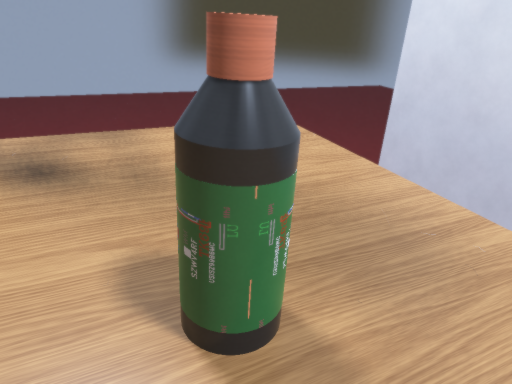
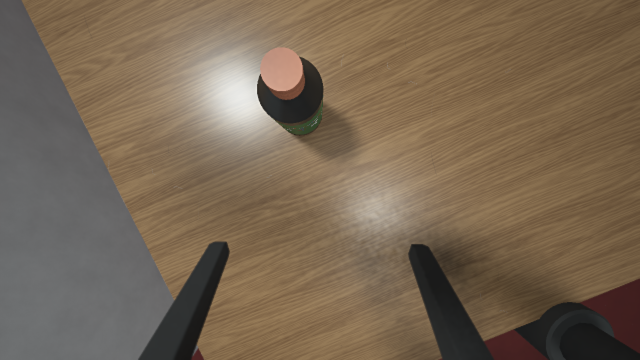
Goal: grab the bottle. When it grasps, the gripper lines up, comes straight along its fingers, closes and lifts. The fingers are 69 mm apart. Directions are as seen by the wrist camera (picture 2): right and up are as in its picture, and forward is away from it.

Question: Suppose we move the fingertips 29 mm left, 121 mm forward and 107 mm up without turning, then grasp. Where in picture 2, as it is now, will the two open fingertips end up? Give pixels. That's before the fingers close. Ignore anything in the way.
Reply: (246, 86) and (325, 87)

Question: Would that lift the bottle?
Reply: Yes.

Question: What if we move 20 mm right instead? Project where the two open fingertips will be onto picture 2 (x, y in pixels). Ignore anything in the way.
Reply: (280, 246) and (462, 249)

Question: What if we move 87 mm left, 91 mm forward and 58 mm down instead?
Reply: (157, 291) and (249, 292)

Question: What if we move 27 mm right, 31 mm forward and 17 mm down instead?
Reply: (304, 264) and (440, 265)

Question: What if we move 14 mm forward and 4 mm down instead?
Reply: (240, 247) and (398, 249)

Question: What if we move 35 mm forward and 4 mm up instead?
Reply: (253, 221) and (385, 223)

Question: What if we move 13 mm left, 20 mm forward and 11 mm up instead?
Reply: (215, 211) and (365, 213)

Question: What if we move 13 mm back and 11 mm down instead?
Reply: (213, 291) and (424, 294)

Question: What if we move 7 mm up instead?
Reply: (228, 228) and (409, 230)
